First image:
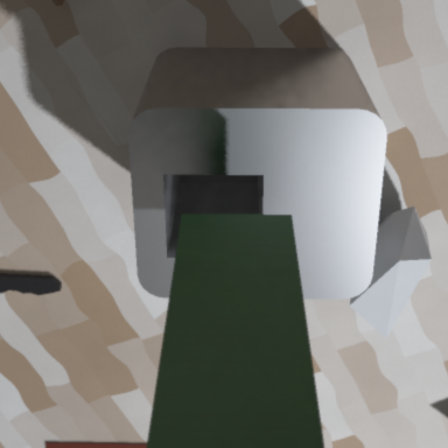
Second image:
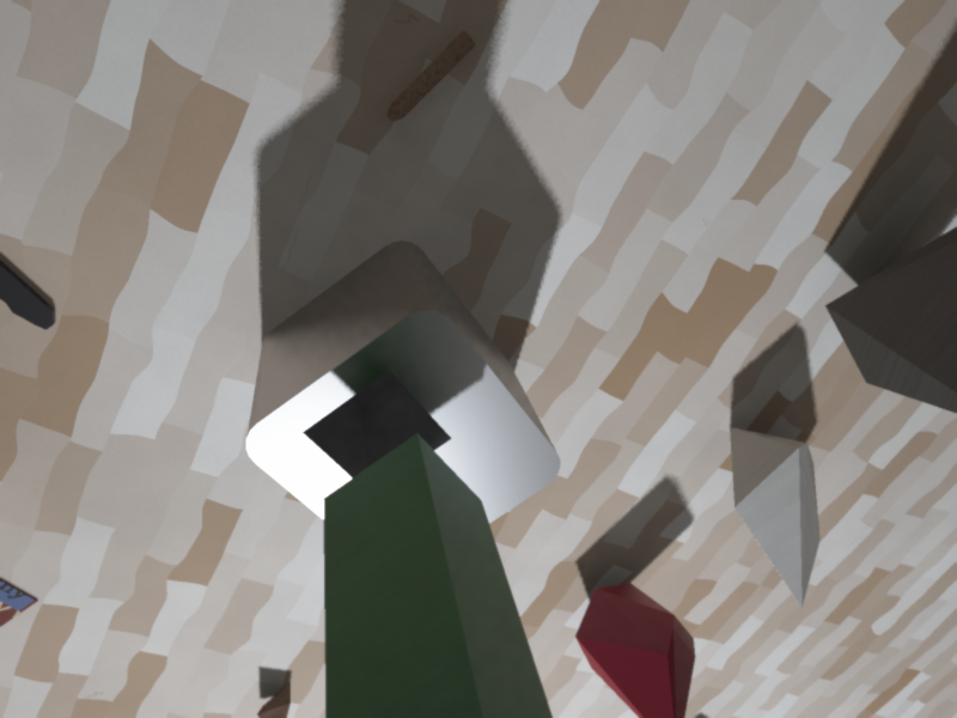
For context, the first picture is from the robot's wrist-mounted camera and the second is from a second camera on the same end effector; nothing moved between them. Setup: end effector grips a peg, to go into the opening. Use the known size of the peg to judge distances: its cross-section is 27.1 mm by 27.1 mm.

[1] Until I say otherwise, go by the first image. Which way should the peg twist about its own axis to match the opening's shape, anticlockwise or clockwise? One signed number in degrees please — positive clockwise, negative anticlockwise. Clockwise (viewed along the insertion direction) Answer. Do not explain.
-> 0

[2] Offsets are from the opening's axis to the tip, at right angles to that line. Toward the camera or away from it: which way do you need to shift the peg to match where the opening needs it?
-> Away

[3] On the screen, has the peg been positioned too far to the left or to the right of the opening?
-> It has been positioned too far to the right.

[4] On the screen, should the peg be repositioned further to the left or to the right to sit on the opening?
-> It should be repositioned further to the left.

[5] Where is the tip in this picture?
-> [236, 259]

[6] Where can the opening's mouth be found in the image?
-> [214, 217]

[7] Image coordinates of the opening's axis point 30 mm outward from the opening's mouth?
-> [209, 286]

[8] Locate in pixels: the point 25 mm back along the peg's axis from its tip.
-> [236, 330]

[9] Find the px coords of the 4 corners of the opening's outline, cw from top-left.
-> [163, 174], [263, 175], [261, 258], [167, 258]

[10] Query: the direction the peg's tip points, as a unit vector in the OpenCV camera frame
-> [0.00, -0.38, 0.93]

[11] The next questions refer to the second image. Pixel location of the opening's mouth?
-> [379, 435]

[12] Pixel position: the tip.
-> [405, 499]

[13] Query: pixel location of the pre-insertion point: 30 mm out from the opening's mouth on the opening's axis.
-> [390, 512]

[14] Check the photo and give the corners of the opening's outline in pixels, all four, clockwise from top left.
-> [301, 432], [389, 370], [452, 438], [370, 494]

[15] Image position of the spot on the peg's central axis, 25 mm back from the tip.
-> [419, 578]

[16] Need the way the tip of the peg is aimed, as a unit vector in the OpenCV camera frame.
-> [-0.21, -0.47, 0.86]

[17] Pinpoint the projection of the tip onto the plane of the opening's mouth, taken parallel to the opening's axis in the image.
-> [396, 449]

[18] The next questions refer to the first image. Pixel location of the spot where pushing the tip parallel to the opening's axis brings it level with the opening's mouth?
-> [236, 215]

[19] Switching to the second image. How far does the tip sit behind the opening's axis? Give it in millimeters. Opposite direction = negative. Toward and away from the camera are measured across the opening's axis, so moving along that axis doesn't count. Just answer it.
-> +5.3

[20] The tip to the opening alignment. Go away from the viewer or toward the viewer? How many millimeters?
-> 5.3 mm toward
